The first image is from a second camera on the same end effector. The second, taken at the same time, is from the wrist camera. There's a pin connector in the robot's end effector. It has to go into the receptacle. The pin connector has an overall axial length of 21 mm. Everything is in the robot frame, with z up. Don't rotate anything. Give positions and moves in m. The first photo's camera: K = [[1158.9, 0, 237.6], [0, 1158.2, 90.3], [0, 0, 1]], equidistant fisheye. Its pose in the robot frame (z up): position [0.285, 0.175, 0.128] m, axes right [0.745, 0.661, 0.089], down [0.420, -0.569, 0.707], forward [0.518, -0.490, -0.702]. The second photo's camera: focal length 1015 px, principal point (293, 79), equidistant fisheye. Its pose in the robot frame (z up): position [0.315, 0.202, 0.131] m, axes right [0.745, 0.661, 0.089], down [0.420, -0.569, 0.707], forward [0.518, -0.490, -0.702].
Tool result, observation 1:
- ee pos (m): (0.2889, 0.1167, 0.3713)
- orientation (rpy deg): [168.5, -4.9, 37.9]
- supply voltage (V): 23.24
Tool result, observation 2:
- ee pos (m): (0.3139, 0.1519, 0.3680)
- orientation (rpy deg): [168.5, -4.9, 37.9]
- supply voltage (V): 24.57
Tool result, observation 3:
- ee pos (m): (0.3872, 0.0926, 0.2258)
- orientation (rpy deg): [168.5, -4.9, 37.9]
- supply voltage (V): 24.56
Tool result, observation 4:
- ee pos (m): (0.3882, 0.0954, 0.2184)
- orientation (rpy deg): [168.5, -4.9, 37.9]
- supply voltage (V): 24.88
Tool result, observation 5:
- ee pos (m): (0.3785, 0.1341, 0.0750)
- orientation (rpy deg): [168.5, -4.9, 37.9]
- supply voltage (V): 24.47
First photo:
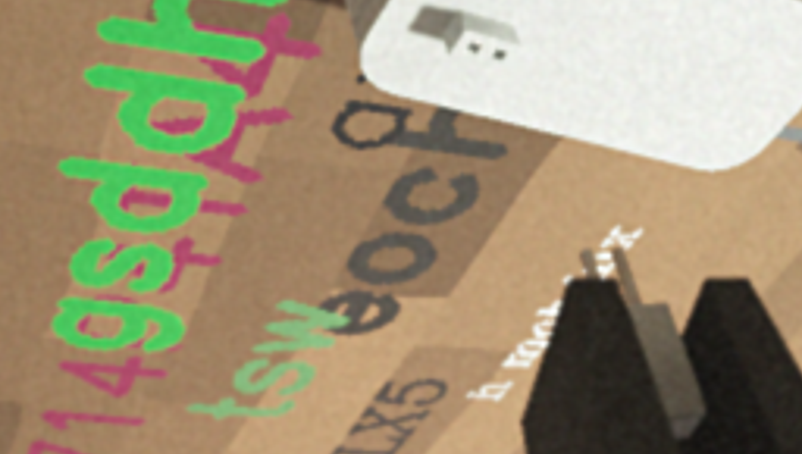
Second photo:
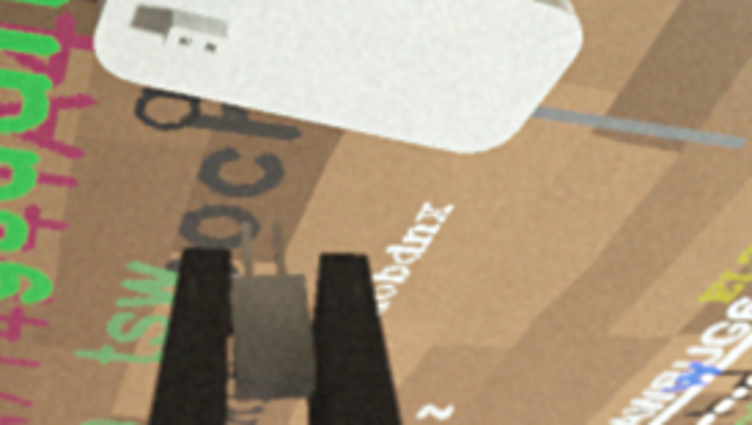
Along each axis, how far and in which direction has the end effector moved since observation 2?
(0.0646, -0.0178, -0.2930)

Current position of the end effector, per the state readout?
(0.3785, 0.1341, 0.0750)

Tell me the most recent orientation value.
[168.5, -4.9, 37.9]

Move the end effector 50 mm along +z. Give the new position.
(0.3785, 0.1341, 0.1250)
